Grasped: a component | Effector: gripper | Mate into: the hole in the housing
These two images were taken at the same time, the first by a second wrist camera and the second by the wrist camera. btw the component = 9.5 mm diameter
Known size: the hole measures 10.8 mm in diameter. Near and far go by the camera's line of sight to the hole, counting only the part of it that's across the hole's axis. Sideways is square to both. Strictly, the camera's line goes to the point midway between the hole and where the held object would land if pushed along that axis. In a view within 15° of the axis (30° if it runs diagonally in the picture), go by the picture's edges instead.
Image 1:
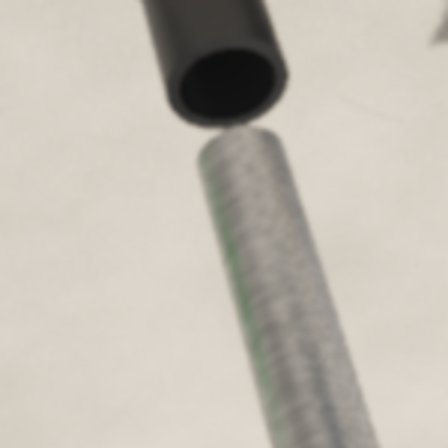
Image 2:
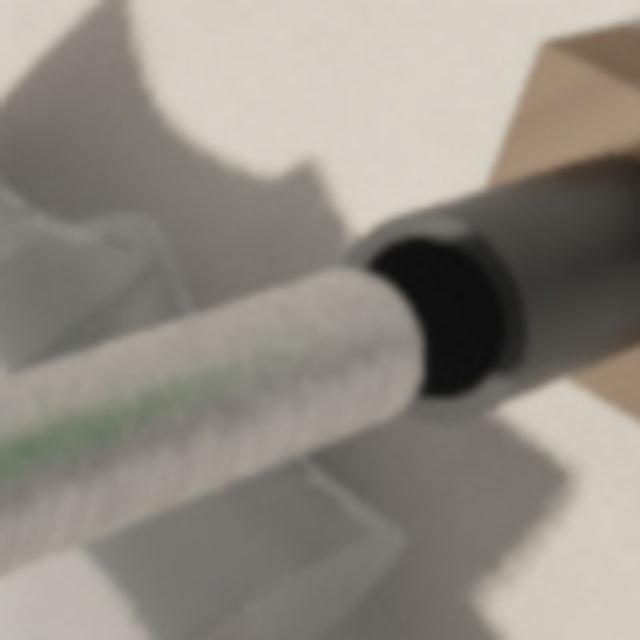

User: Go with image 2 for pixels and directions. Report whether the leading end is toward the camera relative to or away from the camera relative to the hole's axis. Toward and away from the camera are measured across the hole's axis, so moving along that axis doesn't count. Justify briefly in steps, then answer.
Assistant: Image 2: leading end at (360, 343), hole at (429, 317)
Image 1: leading end at (239, 152), hole at (227, 85)
Let g be the gap along the axis, d the offset away from image 2's camera, and s the offset downward in image 2
s ≈ 0.1 mm
In image 2 it looks 4.5 mm out along the axis: 0.51 g + 0.86 d = 4.5
In image 1 it looks 7.0 mm out along the axis: 0.7 g + 0.18 d - 0.69 s = 7.0
Solving: g = 10.3 mm, d = -0.9 mm
Final answer: toward
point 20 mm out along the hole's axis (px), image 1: (267, 219)
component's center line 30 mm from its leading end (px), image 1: (305, 379)
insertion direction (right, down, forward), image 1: [-0.28, -0.75, 0.60]
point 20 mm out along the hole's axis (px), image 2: (264, 377)
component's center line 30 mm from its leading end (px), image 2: (78, 447)
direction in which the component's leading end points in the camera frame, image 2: [0.67, -0.05, 0.74]
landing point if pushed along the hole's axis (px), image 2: (441, 314)
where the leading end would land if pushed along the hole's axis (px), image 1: (219, 85)
